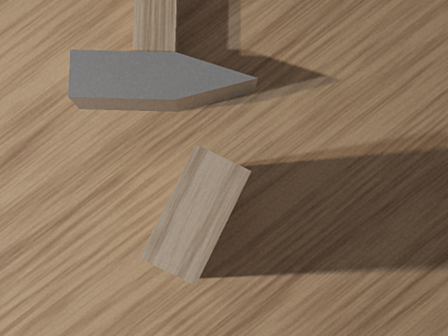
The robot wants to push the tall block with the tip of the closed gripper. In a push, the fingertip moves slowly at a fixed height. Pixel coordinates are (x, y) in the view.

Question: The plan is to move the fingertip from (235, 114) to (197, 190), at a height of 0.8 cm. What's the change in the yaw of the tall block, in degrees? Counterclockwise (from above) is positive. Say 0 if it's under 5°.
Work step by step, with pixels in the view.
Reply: In the view, it goes mostly down.
The center of mass is at (197, 219). Projected to the push's height, it's at (199, 223).
The push's line passes left of the center of mass.
Pushing down, left of the center of mass, turns it counterclockwise.
Answer: 21
